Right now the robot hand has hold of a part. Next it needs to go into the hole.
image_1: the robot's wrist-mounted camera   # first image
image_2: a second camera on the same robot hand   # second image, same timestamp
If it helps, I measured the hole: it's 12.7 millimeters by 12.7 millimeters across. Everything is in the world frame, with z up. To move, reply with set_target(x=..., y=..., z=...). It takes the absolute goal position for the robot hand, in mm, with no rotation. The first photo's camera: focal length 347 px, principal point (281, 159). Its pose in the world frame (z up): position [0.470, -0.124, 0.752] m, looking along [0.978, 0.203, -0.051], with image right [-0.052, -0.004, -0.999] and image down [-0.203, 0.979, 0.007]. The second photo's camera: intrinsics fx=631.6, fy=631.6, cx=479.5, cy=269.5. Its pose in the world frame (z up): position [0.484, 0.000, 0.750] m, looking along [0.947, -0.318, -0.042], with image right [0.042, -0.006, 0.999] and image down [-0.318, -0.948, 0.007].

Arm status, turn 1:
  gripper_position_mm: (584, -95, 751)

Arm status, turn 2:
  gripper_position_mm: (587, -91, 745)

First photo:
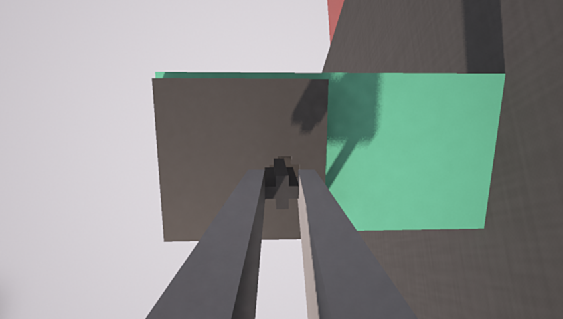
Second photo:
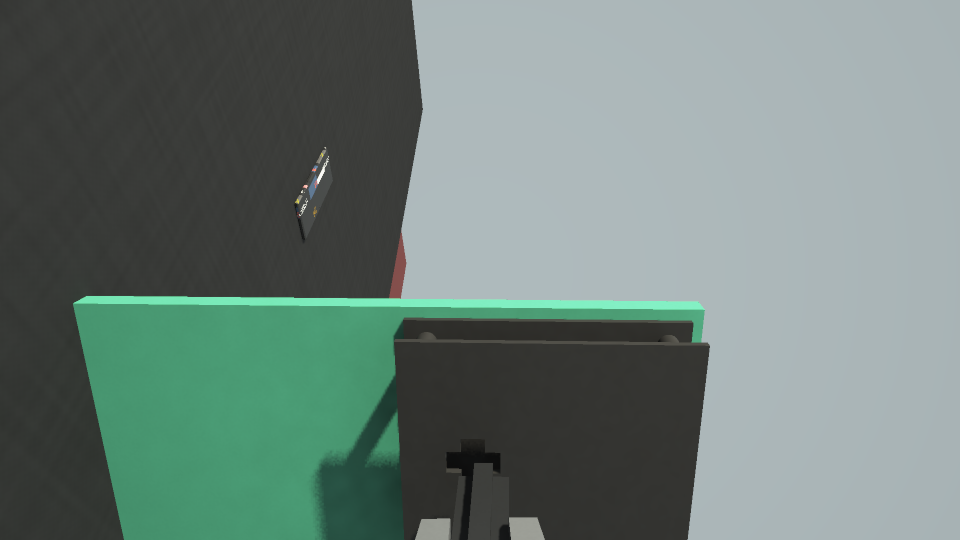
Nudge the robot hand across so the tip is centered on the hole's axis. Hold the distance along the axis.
set_target(x=587, y=-90, z=742)
